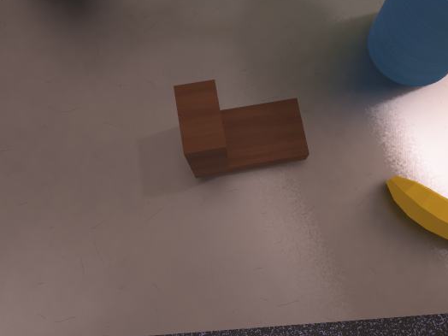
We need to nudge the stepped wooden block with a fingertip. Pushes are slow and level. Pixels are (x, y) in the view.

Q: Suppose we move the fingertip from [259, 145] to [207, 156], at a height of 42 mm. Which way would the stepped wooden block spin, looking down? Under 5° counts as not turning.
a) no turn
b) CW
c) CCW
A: b
